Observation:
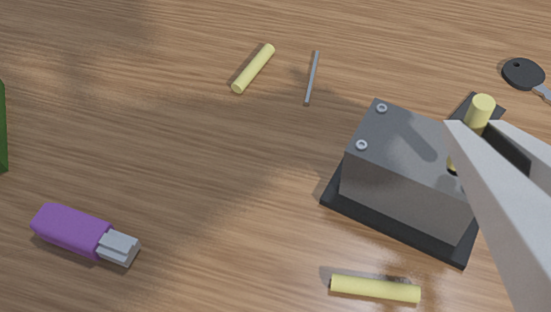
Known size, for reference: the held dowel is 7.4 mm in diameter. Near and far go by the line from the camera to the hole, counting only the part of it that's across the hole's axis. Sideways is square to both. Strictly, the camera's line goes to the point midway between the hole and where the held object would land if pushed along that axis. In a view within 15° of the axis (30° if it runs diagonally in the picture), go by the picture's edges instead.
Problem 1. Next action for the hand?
Move the held dowel 0.8 mm to the right and 4.9 mm further from the camera. Then push it straight in.
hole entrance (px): (455, 168)
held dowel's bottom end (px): (455, 163)
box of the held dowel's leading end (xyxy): [446, 155, 465, 171]
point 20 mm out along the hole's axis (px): (468, 140)
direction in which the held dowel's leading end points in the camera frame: [0.01, 0.61, 0.79]
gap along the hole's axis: 10.0 mm
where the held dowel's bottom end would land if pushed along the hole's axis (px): (449, 176)
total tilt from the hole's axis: 0°
